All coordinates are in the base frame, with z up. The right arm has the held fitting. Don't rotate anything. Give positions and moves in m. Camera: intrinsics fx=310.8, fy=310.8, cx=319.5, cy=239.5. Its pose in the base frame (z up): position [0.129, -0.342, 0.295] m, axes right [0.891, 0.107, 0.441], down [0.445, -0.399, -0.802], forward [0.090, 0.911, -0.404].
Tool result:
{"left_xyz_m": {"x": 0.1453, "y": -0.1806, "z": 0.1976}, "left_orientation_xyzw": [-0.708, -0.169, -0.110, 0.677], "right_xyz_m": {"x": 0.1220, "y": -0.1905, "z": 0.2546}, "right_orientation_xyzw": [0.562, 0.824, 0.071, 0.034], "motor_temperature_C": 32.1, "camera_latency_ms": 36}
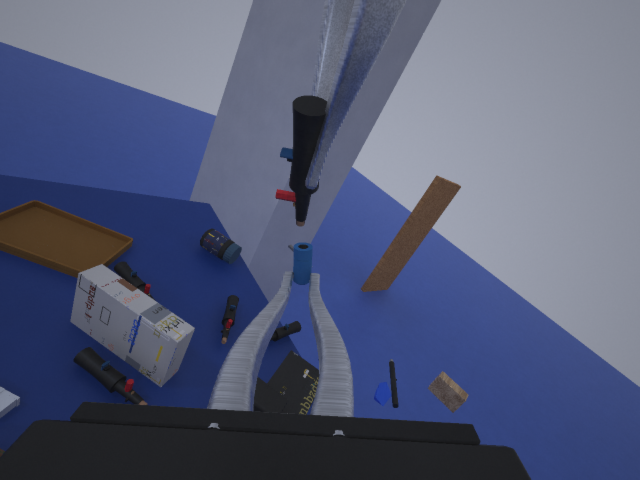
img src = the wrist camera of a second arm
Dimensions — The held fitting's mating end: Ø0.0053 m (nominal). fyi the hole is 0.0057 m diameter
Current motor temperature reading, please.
32.1 C
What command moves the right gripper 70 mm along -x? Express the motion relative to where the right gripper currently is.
{"x": -0.0700, "y": 0.0000, "z": 0.0000}
